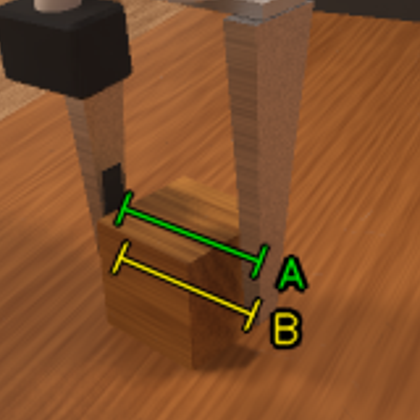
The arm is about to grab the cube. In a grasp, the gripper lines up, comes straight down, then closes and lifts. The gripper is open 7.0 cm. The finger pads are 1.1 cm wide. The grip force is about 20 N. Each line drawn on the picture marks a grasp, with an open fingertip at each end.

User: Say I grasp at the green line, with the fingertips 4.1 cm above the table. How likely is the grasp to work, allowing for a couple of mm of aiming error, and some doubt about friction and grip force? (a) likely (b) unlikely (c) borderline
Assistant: a
